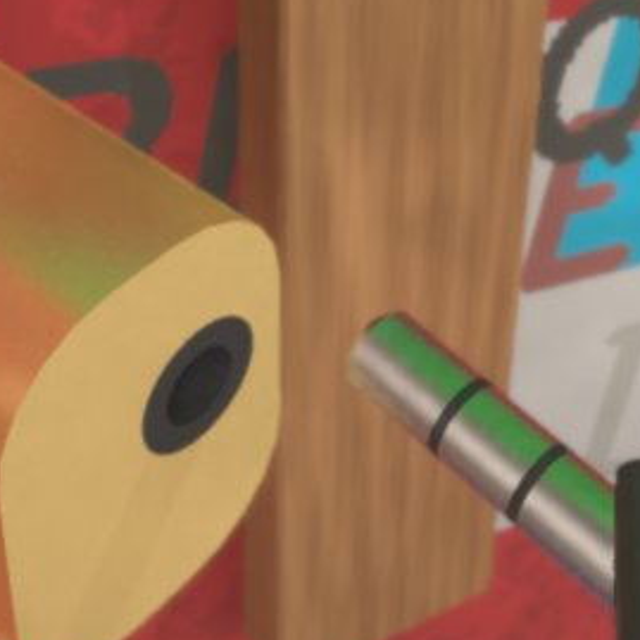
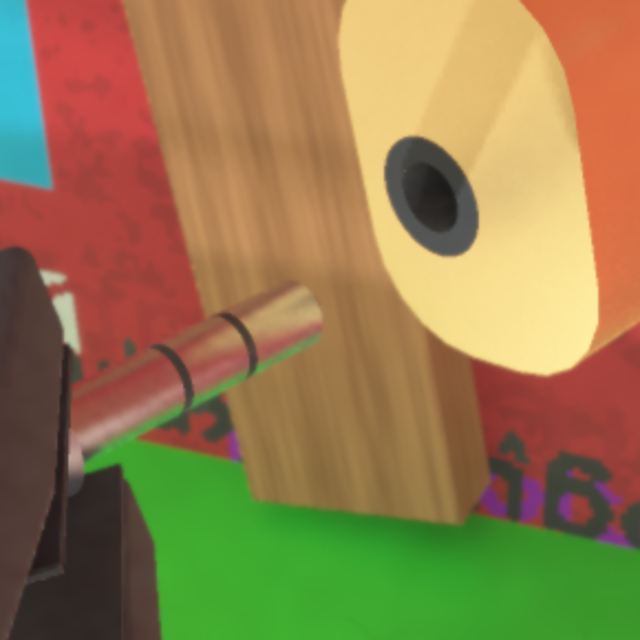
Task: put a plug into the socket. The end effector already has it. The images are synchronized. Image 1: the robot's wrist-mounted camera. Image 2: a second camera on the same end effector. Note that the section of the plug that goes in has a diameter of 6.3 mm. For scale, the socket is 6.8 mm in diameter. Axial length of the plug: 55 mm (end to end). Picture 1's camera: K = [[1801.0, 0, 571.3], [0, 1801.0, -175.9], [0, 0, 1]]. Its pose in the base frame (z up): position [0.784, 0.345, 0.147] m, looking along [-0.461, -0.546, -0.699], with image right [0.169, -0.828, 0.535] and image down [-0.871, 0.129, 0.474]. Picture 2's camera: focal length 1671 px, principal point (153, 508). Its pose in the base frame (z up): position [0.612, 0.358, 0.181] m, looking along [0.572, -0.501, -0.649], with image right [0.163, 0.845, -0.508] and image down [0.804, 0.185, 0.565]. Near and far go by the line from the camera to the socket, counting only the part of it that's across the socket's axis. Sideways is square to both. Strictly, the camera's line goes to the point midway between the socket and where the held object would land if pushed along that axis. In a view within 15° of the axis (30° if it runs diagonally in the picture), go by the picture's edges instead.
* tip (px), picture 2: (305, 308)
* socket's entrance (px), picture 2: (430, 197)
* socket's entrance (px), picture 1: (199, 385)
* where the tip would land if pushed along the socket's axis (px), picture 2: (393, 256)
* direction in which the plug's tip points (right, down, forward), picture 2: [0.76, -0.42, 0.50]
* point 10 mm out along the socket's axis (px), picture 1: (295, 453)
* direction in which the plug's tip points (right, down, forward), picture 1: [-0.76, -0.47, 0.46]
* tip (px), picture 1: (370, 339)
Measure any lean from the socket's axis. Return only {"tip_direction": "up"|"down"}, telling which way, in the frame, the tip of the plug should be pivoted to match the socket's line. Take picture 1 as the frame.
{"tip_direction": "down"}
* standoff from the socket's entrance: 11.2 mm
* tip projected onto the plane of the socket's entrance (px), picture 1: (259, 268)
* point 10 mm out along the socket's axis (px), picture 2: (348, 245)
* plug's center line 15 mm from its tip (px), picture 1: (520, 467)
